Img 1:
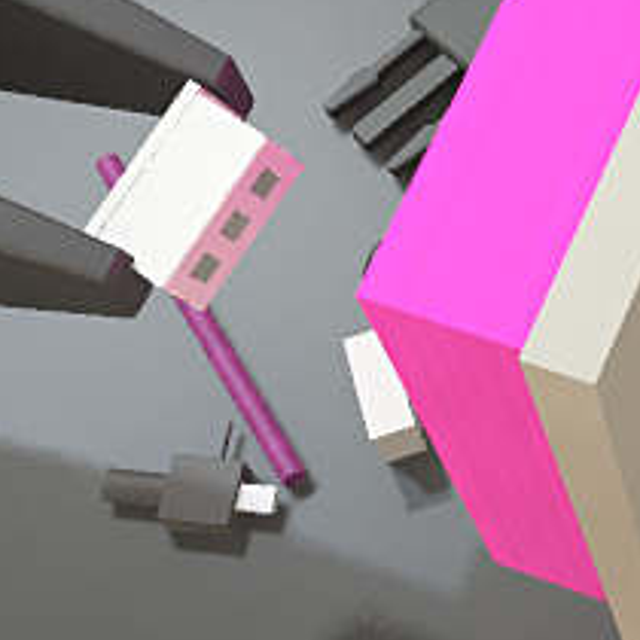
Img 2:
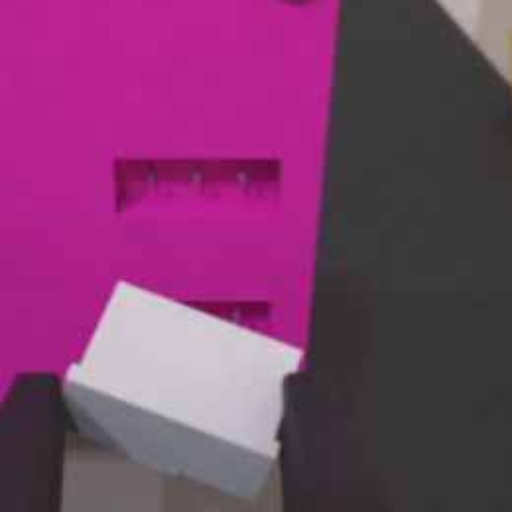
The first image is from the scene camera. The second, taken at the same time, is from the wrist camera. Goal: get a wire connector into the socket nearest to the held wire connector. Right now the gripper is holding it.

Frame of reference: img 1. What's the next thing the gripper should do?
Tilt the wire connector's rear end 13° toward the bottom of the picture and 16° nearer to the camera, pivoting on its leading end. Turn it 13° anticlockwise, as seen from its rear end. Move the wire connector 0.6 mm toward the bottom of the picture and 1.8 mm further from the camera. Then guide it straight in.

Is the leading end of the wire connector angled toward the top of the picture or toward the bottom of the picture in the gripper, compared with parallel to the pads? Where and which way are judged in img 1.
down

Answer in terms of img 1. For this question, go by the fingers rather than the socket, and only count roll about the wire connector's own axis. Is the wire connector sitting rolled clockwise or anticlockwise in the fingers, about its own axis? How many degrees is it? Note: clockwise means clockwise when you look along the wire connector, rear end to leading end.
clockwise, 12°

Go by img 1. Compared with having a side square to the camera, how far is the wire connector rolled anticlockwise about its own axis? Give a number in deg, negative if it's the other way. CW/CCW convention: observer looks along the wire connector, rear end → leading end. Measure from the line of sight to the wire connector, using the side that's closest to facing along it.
-2
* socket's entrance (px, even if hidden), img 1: (488,313)
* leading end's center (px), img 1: (235,226)
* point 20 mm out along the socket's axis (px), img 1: (332,263)
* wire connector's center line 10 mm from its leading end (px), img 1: (182,189)
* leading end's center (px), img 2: (203,336)
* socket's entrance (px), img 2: (197,188)
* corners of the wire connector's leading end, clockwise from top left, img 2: (120,279), (303,349), (282,392), (108,325)
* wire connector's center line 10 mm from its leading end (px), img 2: (175,406)
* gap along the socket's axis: 32.2 mm
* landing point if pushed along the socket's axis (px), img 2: (198,176)
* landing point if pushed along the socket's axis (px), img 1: (485,307)

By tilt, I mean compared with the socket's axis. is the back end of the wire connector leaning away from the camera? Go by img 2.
yes

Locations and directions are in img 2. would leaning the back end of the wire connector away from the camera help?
no
